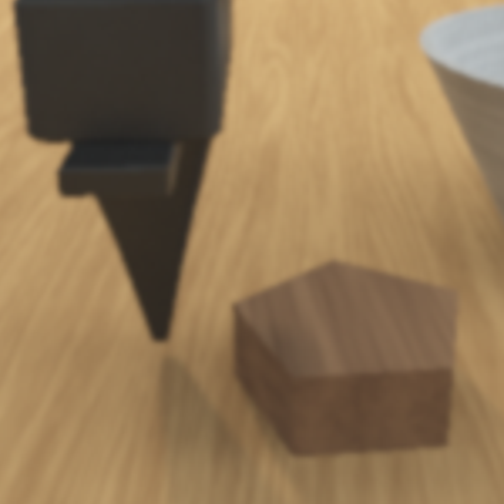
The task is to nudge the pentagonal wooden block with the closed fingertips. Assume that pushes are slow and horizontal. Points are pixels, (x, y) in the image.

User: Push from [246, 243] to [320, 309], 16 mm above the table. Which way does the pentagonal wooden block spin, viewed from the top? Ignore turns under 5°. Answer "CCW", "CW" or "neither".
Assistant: neither
